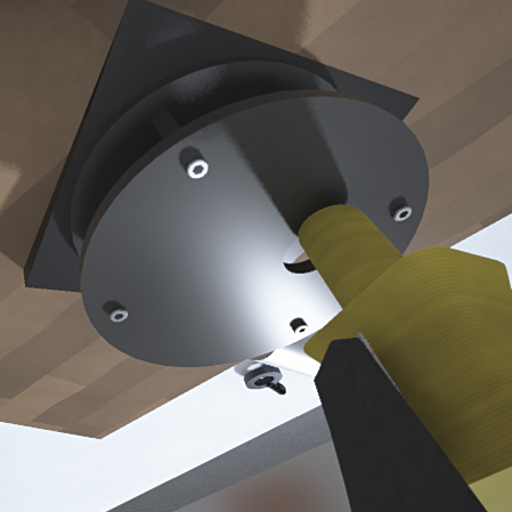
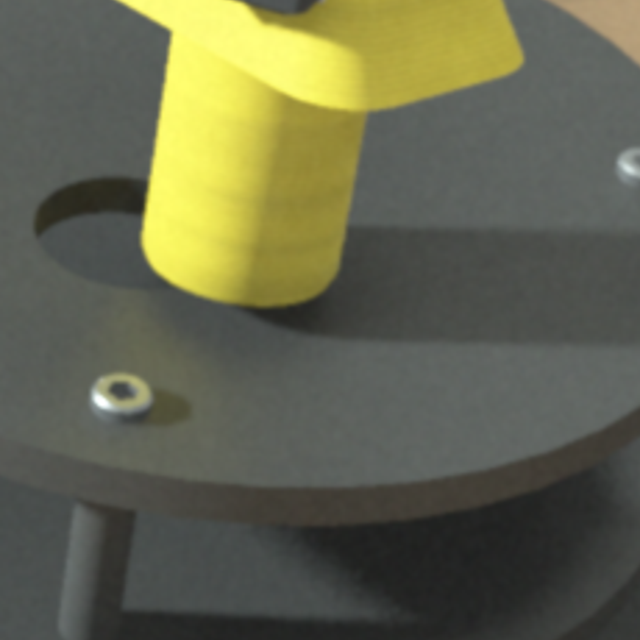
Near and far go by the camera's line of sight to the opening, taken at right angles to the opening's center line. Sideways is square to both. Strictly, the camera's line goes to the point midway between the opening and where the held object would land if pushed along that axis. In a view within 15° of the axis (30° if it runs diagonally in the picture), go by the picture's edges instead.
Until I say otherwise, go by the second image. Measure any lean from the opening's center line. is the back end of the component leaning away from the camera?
yes
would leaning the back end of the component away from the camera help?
no
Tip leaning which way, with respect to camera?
Toward the camera.
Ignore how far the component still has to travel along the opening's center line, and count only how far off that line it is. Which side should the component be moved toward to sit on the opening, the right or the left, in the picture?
left
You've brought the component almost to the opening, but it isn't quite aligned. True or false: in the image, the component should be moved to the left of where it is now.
True
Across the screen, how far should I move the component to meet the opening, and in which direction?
9.2 mm to the left
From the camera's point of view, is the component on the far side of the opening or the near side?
The near side
